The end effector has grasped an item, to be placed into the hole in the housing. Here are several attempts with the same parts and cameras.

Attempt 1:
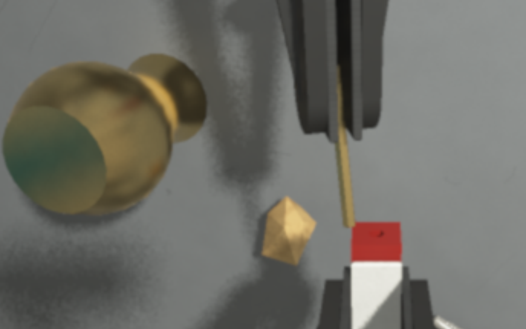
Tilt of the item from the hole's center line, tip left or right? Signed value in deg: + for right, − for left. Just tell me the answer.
4.5
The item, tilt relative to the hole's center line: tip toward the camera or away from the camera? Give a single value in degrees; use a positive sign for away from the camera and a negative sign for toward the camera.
-7.7

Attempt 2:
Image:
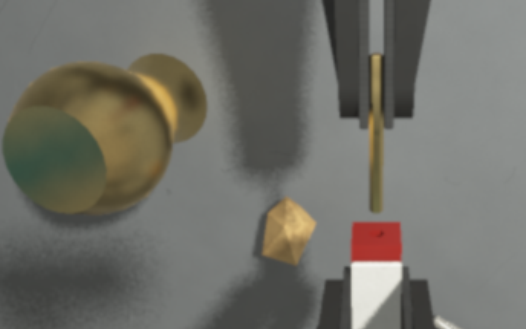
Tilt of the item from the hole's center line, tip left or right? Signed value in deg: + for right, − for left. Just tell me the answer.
0.0
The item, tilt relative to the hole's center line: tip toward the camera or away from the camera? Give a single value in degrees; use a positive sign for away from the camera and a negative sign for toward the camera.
0.0

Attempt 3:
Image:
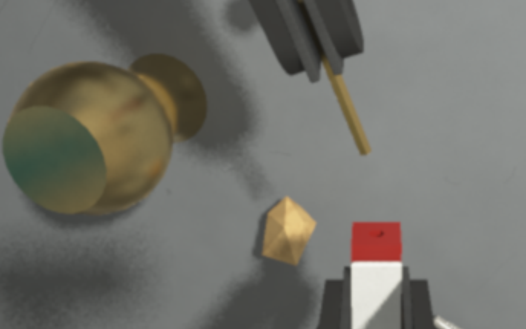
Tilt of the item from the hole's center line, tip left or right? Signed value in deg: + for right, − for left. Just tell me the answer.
18.4
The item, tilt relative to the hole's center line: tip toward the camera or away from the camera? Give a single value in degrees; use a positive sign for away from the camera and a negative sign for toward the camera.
10.6

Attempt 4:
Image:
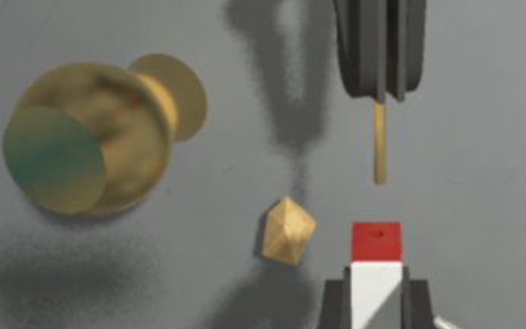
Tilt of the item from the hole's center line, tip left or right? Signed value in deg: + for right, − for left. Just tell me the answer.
0.7
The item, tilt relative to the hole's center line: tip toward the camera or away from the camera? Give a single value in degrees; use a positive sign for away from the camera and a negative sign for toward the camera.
-8.5

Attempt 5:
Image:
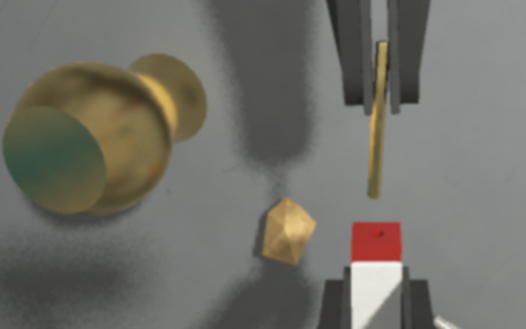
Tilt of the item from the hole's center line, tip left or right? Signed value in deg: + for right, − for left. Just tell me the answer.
-3.2
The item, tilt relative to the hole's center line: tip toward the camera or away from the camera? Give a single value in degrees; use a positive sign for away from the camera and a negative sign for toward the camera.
0.1

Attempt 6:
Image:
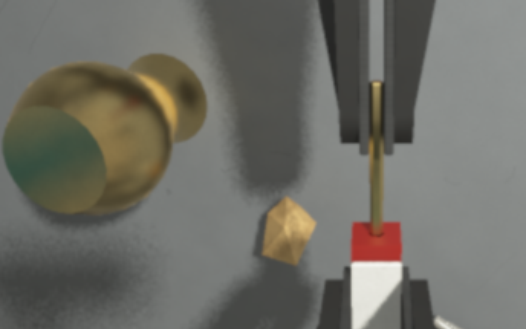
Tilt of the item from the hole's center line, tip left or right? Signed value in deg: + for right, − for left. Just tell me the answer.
0.0
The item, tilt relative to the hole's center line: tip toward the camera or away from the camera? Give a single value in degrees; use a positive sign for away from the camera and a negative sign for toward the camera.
0.2

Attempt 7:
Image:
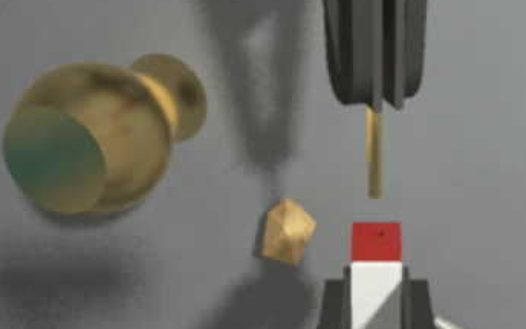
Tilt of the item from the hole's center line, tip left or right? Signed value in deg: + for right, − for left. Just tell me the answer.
0.0
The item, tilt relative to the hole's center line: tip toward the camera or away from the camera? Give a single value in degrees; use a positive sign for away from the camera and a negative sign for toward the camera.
0.0

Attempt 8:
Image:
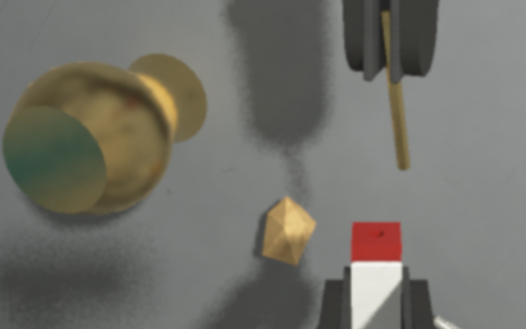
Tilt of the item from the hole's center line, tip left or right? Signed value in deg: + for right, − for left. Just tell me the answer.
6.9
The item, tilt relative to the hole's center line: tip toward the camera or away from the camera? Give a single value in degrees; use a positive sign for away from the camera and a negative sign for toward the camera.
-0.2
